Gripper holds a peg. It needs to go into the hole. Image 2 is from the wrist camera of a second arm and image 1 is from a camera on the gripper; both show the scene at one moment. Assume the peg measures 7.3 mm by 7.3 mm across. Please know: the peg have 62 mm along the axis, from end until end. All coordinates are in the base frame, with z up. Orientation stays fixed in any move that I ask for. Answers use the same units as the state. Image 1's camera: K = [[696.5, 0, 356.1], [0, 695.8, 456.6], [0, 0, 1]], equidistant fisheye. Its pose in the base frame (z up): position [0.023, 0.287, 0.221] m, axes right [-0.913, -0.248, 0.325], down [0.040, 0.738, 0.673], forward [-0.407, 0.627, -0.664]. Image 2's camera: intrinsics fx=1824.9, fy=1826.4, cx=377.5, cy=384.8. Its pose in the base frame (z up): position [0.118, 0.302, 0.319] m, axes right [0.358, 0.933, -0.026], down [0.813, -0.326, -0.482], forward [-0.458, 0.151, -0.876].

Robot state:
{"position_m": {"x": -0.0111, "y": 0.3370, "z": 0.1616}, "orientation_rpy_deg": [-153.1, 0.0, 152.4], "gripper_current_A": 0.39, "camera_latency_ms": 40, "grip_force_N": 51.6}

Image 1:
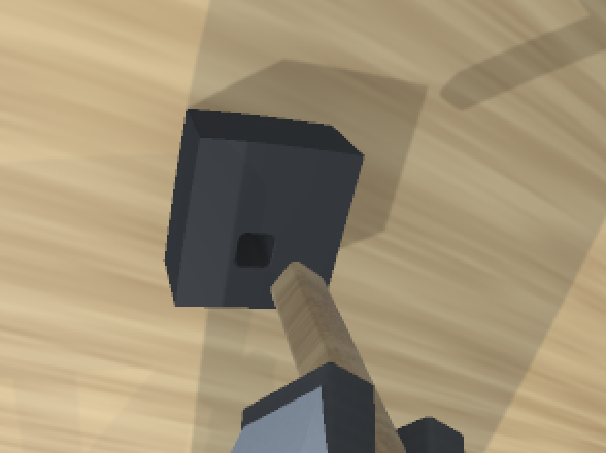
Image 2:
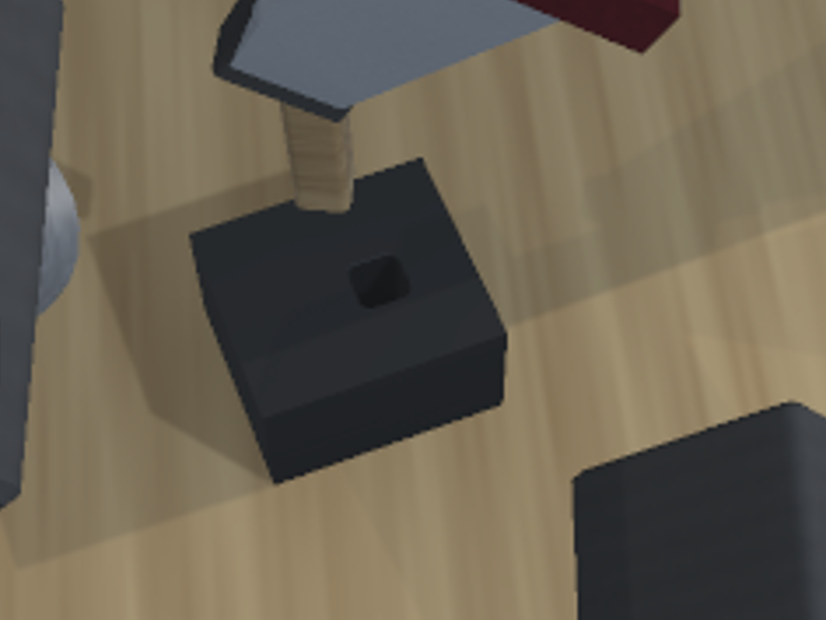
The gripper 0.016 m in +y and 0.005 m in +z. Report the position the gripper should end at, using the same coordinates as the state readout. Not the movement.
{"x": -0.0111, "y": 0.3530, "z": 0.1666}
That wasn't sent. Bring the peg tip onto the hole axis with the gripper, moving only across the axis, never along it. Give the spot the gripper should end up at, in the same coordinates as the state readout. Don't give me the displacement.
{"x": -0.0109, "y": 0.3437, "z": 0.1616}
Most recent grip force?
51.6 N
